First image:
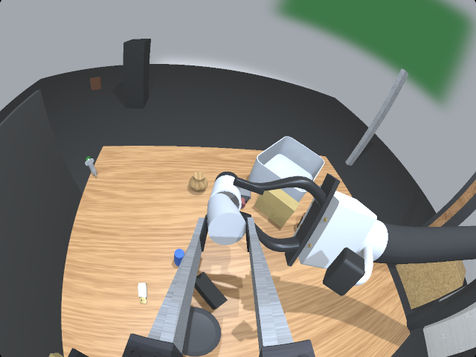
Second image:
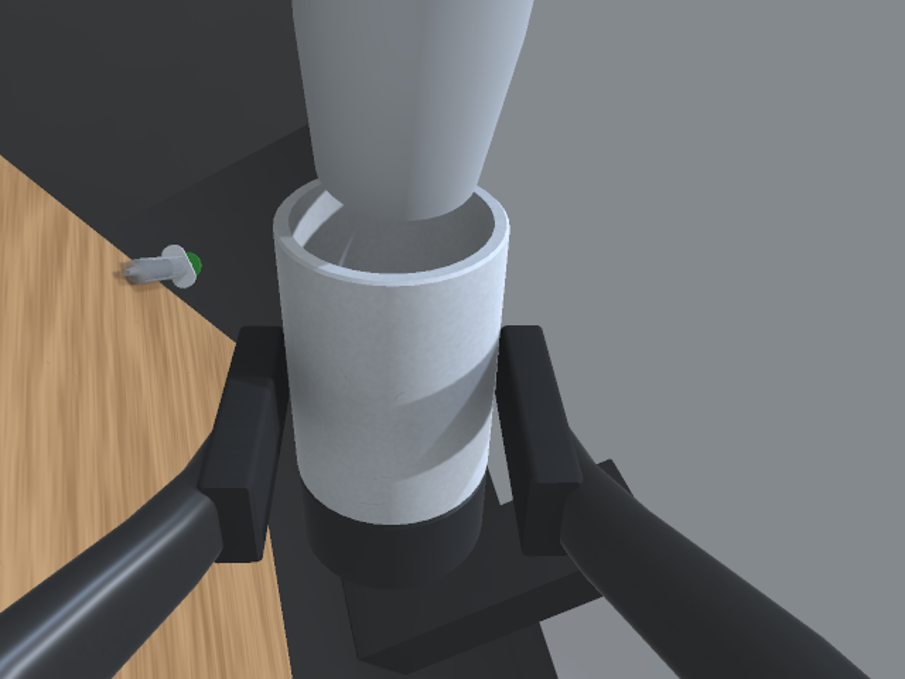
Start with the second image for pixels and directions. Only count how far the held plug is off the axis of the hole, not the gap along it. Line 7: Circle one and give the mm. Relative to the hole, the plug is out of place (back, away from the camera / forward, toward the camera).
Back, away from the camera, 5.3 mm

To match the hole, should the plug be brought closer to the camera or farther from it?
Closer

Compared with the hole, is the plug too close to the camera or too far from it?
Too far

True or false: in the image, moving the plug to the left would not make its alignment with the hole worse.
True

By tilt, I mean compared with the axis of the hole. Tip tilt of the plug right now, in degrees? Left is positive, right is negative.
+3.9°

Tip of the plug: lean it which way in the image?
Right

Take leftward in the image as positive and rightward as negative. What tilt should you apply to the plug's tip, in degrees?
-3.9°

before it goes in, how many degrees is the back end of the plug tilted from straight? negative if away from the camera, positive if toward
+11.4°

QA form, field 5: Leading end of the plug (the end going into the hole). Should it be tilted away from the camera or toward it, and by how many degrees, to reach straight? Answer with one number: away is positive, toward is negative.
-11.4°
